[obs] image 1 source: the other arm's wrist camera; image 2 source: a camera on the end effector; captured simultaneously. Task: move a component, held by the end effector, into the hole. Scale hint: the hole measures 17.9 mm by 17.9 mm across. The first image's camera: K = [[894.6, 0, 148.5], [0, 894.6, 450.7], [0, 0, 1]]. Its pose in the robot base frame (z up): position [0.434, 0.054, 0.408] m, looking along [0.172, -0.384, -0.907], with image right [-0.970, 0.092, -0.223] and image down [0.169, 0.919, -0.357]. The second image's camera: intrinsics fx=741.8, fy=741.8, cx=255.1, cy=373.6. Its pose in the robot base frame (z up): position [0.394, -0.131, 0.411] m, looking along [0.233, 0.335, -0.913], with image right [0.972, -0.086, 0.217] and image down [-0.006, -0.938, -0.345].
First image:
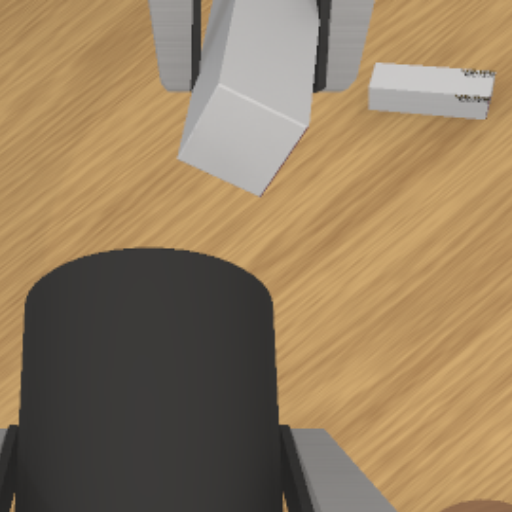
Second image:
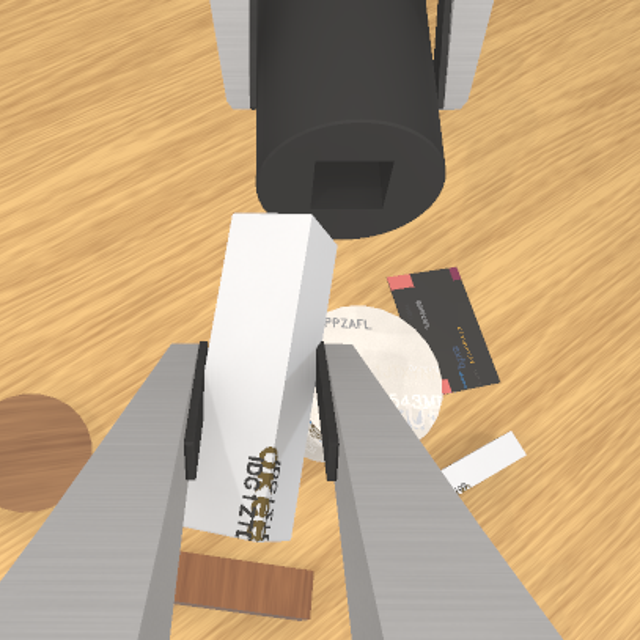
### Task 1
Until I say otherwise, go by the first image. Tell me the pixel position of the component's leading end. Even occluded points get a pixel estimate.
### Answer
(240, 144)
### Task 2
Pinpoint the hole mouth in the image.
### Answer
(148, 310)
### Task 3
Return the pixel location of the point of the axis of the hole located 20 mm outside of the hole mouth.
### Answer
(148, 214)
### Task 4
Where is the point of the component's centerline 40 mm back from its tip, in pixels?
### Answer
(261, 18)
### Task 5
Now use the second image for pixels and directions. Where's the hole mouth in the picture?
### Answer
(350, 186)
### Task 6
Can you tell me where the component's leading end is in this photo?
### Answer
(286, 228)
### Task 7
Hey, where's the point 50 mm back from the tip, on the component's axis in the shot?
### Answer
(245, 471)
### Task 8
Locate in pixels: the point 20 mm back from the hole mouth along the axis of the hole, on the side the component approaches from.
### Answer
(354, 257)
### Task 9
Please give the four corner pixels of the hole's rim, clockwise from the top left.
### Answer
(315, 160), (394, 161), (382, 208), (310, 208)
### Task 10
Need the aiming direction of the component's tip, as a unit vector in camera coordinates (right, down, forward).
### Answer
[0.17, -0.98, 0.13]
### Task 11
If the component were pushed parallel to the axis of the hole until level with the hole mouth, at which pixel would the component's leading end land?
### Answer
(285, 138)
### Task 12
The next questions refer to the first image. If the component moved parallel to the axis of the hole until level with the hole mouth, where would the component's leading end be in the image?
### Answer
(245, 263)
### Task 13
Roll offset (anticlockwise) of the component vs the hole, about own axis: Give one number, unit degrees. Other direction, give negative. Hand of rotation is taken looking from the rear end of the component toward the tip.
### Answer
+21.2
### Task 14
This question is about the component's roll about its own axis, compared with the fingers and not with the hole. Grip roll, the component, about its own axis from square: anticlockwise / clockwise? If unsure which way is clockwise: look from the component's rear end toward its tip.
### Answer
Anticlockwise
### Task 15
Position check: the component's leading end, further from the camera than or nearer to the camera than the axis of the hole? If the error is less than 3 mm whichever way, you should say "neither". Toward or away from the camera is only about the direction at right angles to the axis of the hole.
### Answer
Nearer
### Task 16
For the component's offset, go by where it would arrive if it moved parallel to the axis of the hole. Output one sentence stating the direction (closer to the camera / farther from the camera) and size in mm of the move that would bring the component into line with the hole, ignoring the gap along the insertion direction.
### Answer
Move it 15.2 mm farther from the camera.
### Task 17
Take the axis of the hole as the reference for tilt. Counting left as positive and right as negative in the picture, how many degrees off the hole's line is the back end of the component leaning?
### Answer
-8.3°
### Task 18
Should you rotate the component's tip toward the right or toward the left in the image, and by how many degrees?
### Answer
Toward the right, 8.3°
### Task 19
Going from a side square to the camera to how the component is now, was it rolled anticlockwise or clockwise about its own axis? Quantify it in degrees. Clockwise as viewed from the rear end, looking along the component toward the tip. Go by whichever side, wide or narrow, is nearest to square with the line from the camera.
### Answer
Anticlockwise, 19.3°
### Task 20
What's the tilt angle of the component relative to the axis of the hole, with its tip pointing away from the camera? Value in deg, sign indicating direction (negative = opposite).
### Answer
-16.3
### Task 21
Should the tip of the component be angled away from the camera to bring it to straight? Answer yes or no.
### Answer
yes
